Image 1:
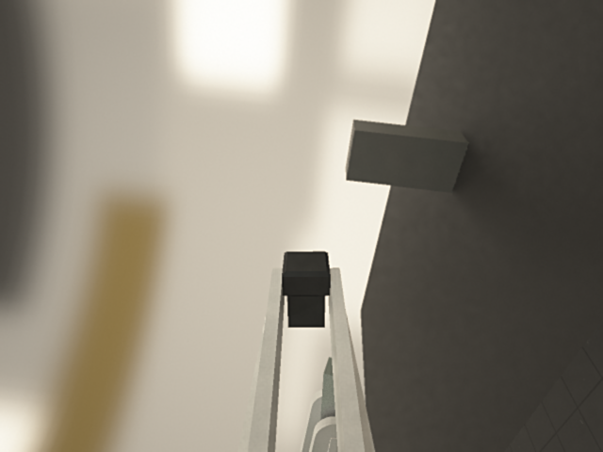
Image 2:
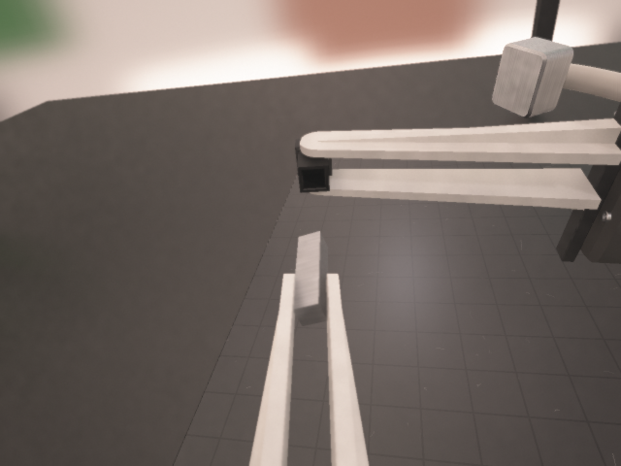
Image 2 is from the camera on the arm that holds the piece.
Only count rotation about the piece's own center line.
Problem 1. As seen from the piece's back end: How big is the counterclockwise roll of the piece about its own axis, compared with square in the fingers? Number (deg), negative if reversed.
+21
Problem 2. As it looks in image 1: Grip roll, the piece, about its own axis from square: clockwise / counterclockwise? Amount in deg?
Clockwise, 21°
